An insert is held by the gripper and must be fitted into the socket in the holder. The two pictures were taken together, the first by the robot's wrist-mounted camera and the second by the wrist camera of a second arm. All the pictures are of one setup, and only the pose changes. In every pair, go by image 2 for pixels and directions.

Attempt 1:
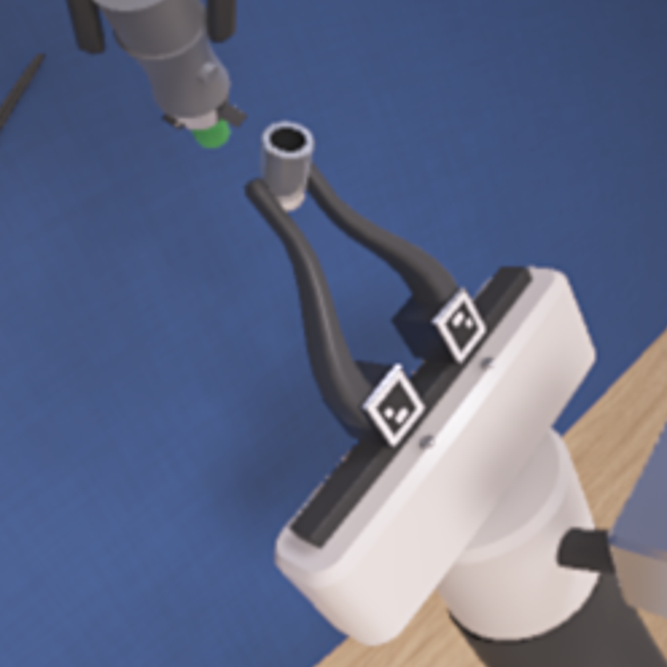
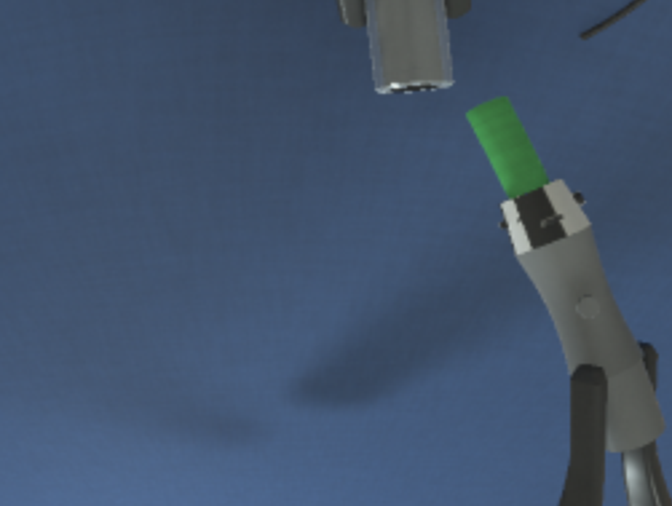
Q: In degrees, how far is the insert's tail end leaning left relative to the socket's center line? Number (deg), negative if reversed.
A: -21

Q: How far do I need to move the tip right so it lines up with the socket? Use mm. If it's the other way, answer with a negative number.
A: -11.2
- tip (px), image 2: x=486, y=105
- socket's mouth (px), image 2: x=414, y=88
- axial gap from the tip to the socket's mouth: 2.8 mm

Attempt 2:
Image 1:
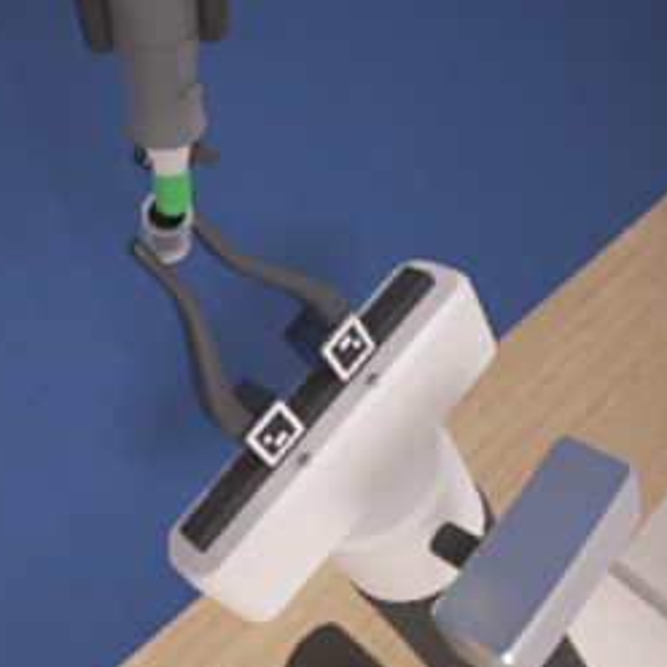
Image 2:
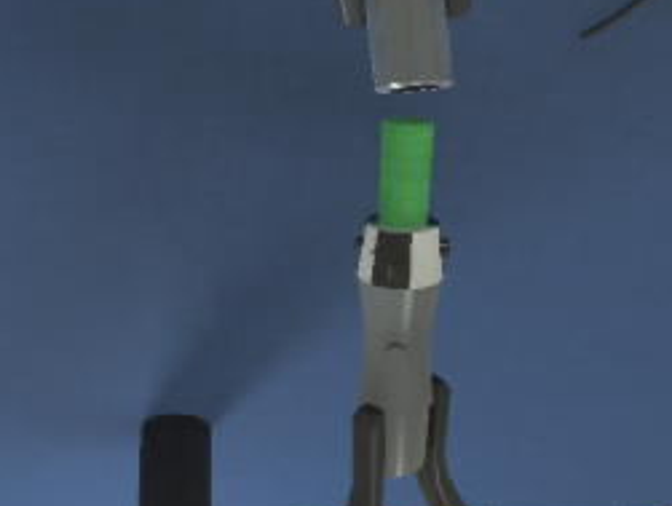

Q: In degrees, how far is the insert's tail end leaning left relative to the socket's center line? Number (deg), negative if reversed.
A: 9

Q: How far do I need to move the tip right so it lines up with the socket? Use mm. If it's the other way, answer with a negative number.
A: 1.5
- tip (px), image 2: x=408, y=120
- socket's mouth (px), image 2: x=414, y=88
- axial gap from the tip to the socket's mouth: 5.3 mm

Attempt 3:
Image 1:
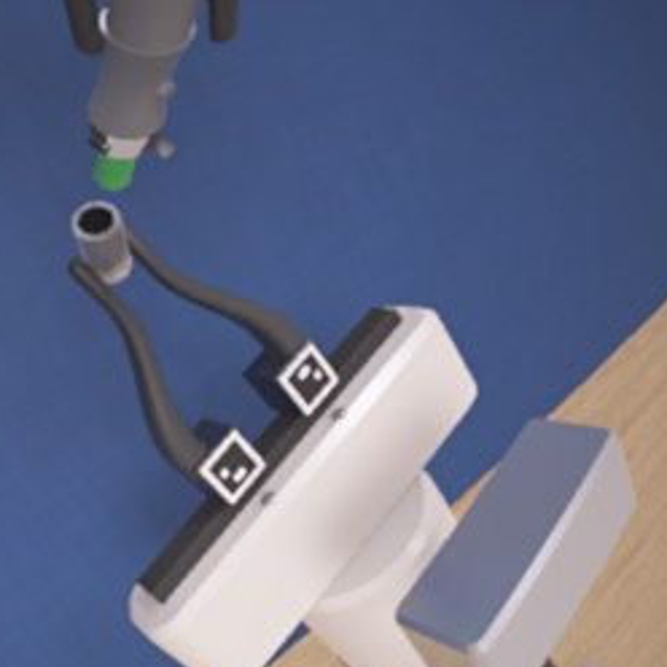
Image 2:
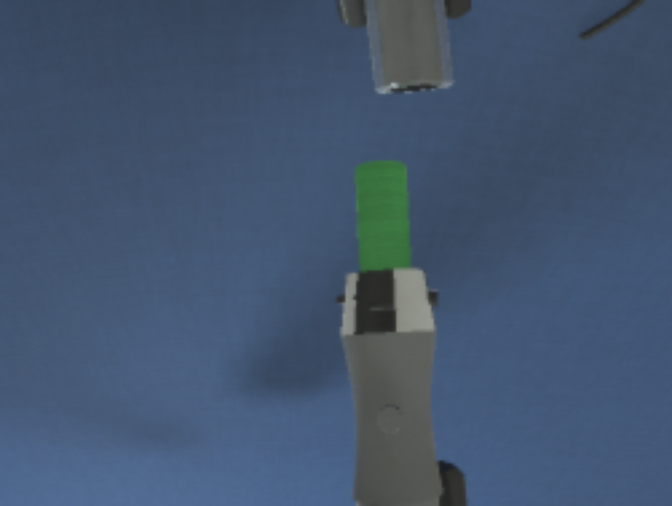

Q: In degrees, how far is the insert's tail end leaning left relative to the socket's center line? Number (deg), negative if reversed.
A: 3

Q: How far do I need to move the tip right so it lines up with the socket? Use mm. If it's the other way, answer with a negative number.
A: 6.5
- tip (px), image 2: x=380, y=166
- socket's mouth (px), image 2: x=414, y=88
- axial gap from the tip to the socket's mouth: 12.3 mm

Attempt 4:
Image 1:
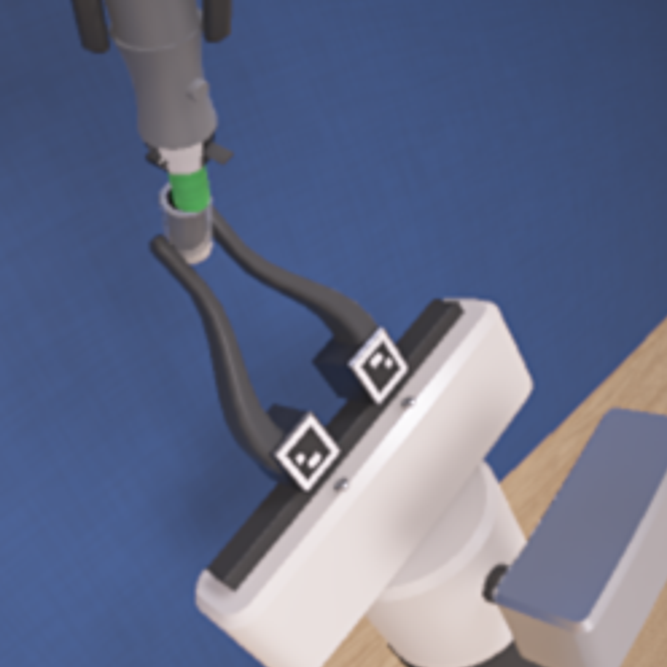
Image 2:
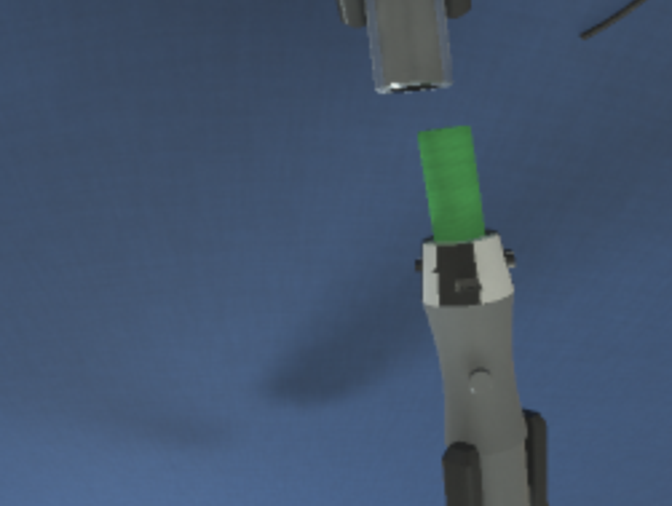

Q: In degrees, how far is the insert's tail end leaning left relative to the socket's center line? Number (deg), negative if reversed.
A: -3

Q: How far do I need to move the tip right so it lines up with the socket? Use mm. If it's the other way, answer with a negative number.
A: -3.6
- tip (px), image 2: x=443, y=128
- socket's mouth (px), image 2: x=414, y=88
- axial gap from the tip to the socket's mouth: 7.2 mm

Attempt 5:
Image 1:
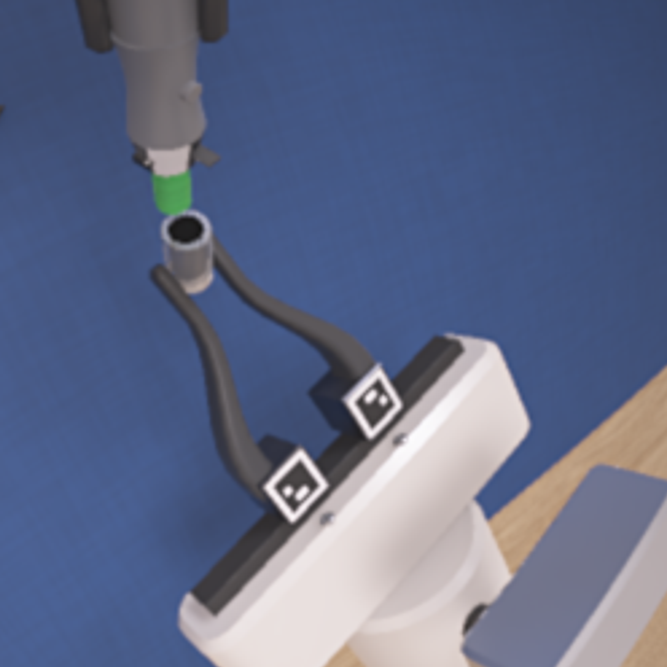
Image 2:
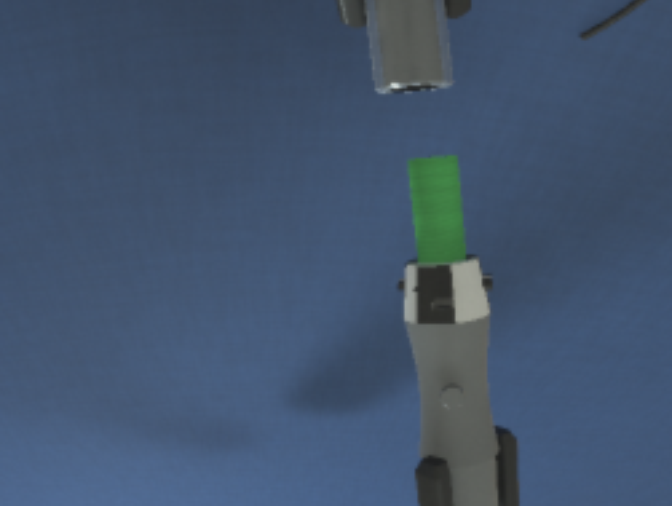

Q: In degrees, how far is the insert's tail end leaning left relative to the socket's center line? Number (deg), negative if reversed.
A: 0

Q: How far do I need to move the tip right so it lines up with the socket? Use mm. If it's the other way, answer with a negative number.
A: -1.6
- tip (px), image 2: x=432, y=157
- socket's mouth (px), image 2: x=414, y=88
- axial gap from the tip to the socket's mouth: 11.6 mm

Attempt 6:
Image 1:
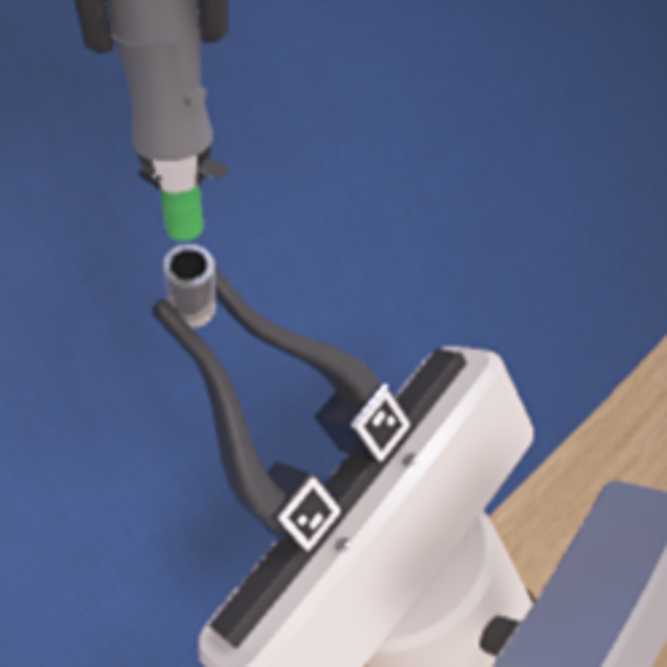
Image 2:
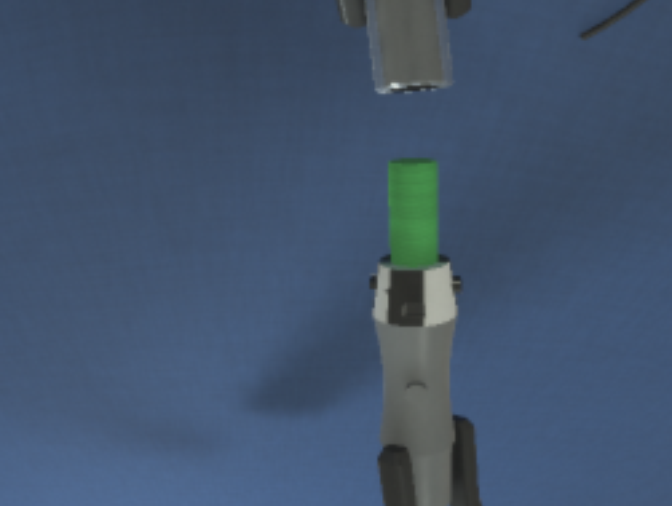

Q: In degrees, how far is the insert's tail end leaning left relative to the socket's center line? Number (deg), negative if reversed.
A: 5

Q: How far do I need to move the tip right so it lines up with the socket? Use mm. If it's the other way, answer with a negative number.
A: 1.5
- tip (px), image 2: x=412, y=160
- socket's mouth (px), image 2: x=414, y=88
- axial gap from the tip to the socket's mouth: 11.9 mm
